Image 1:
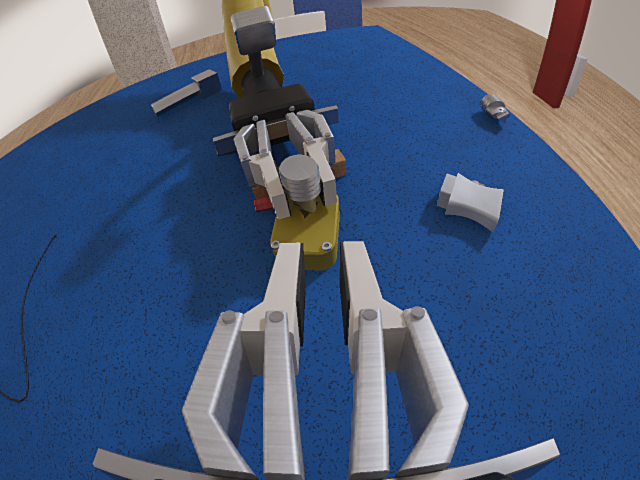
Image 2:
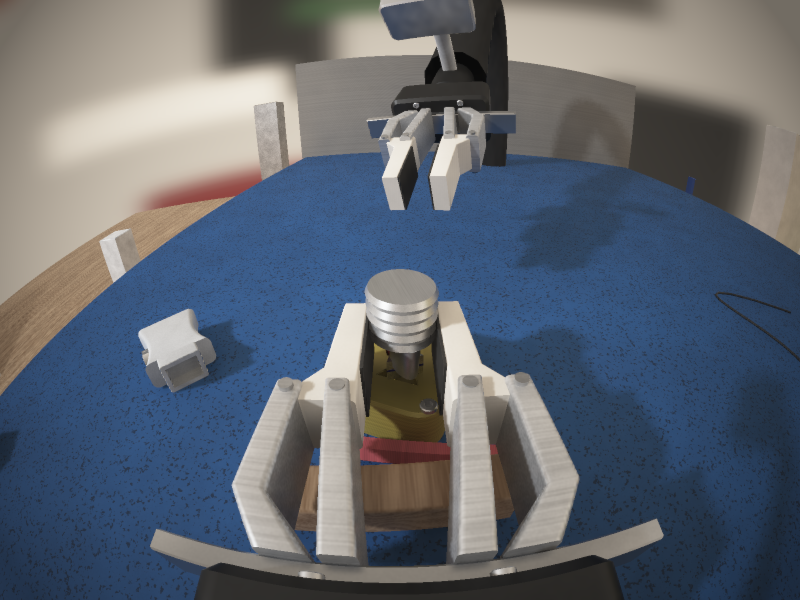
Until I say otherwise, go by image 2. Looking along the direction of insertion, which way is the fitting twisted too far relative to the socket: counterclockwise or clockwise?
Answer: counterclockwise
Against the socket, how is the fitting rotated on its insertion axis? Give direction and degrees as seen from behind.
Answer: Anticlockwise 37.6°
